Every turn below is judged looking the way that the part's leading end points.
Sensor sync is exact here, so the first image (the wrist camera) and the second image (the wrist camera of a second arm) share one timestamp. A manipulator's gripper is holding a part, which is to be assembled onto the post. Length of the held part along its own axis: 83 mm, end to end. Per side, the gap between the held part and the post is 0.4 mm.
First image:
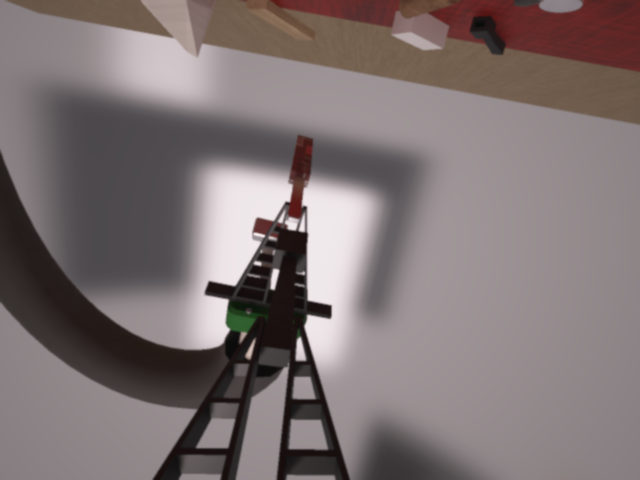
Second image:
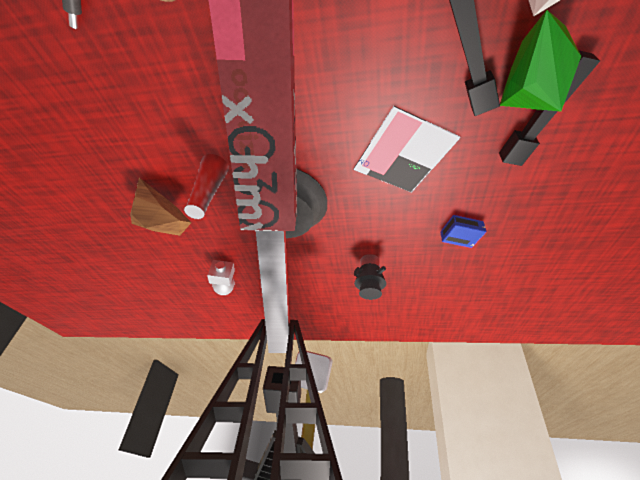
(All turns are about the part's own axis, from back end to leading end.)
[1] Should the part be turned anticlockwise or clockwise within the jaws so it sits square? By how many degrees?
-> Anticlockwise, 9.2°
